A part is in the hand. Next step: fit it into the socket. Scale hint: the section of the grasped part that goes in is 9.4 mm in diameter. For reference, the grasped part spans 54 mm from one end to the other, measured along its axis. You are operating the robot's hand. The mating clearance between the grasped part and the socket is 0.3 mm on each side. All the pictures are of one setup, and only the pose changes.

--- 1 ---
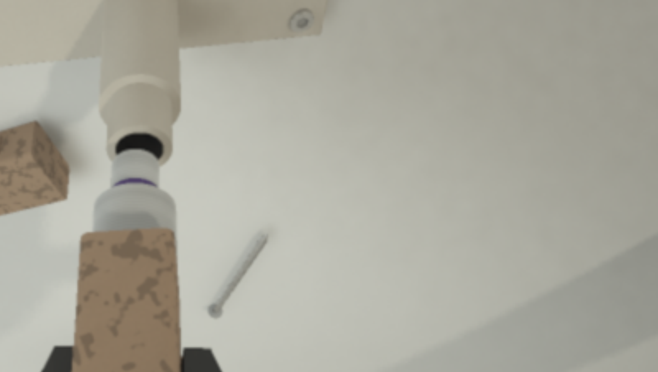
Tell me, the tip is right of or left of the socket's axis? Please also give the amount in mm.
1 mm left
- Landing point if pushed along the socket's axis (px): (135, 141)

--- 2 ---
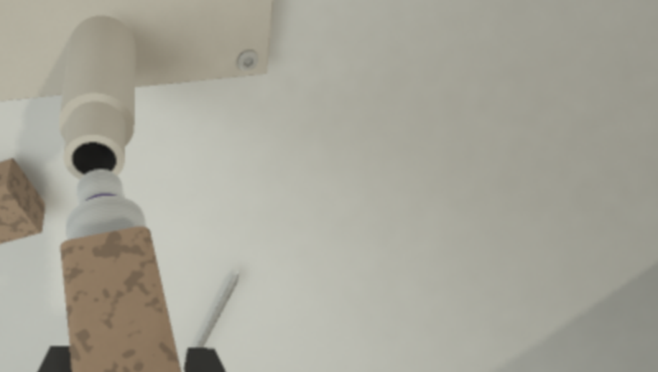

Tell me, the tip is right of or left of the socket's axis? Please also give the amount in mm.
1 mm right
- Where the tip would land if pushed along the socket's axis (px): (101, 147)

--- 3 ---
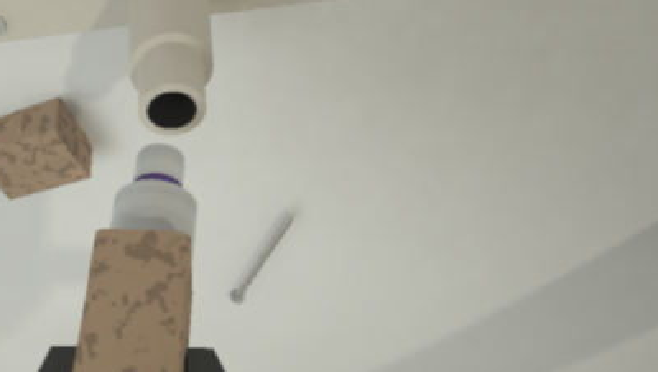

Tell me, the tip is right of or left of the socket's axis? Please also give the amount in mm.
2 mm left
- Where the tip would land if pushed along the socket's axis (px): (160, 113)

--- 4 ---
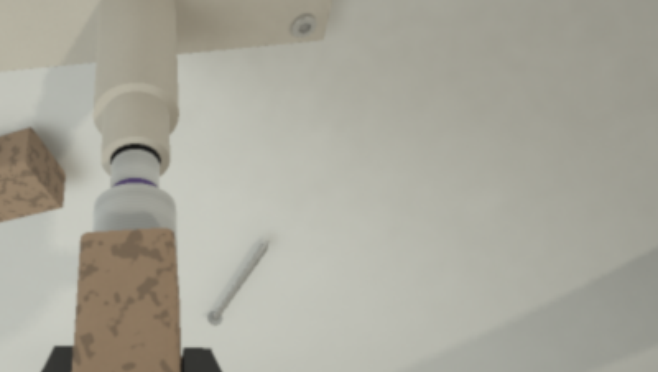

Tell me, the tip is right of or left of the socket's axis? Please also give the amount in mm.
0 mm
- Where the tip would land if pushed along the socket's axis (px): (135, 161)

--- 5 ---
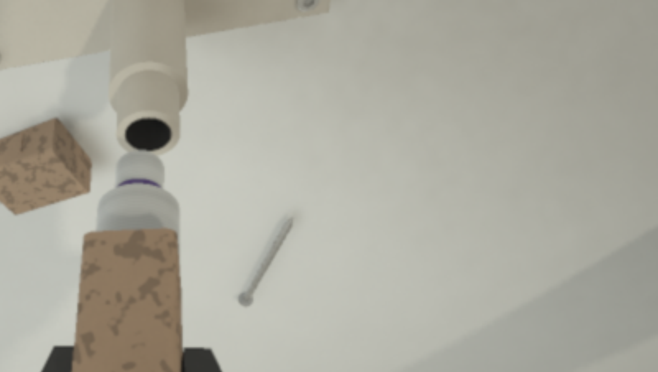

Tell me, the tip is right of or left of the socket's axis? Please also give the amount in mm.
2 mm left
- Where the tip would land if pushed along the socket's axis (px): (140, 119)

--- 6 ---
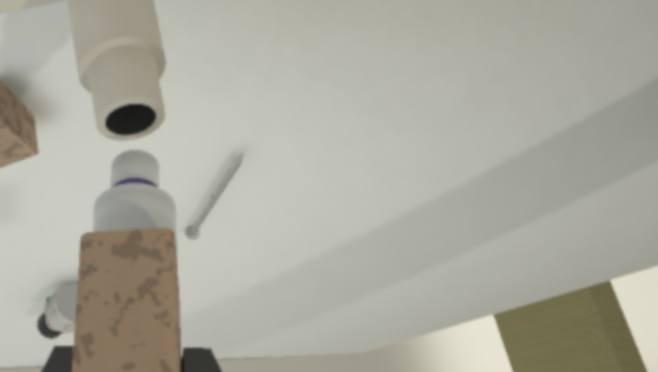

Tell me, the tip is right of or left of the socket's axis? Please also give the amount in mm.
1 mm left
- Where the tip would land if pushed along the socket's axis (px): (129, 130)

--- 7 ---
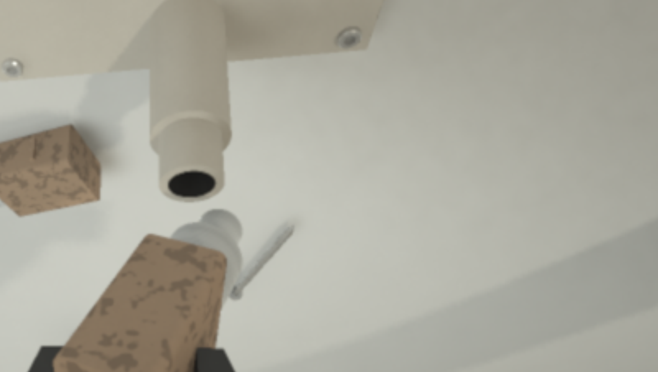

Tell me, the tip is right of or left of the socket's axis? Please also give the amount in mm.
6 mm right
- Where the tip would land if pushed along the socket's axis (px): (219, 195)

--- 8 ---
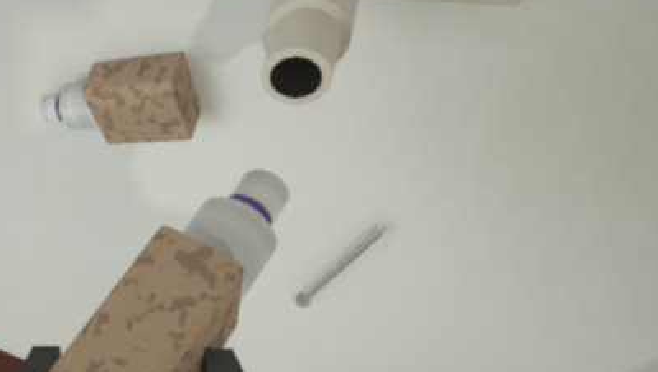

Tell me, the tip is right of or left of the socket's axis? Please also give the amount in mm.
0 mm
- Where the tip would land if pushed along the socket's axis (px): (289, 94)
